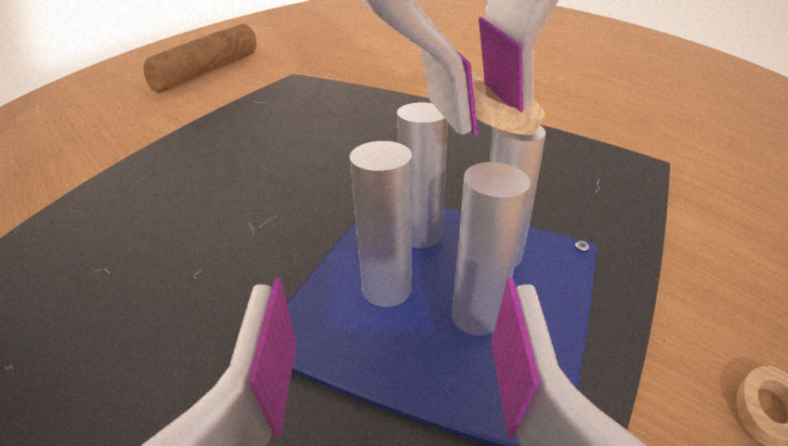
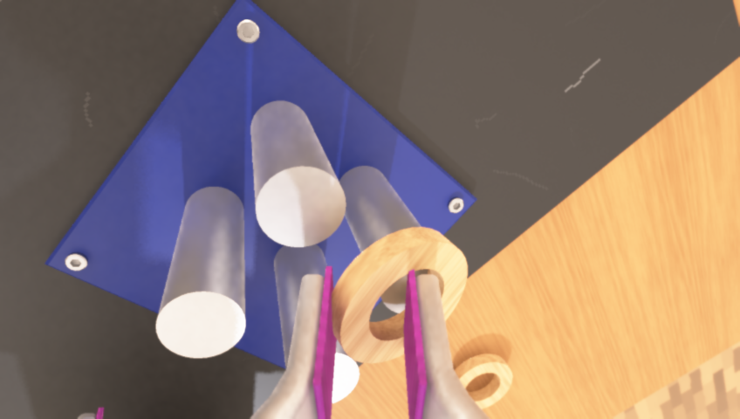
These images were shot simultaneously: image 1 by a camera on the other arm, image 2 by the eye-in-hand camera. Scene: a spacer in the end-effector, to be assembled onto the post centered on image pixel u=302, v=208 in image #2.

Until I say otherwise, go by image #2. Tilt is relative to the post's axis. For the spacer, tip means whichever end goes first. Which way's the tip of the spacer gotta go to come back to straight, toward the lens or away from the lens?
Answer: Away

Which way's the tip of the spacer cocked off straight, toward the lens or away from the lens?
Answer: Toward

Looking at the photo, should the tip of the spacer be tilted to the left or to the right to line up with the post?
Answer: To the right.

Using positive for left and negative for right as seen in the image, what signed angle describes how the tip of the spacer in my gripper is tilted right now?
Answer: 13°

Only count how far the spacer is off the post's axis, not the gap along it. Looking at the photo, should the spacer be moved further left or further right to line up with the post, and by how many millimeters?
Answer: Further left, 9.2 mm

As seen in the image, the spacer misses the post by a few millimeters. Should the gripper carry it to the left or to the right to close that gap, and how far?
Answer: To the left, 9.2 mm

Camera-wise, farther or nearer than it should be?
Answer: Farther

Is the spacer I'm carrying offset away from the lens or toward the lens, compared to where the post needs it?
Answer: It's offset away from the lens.

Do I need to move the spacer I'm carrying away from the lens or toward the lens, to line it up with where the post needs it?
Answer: I need to move it toward the lens.
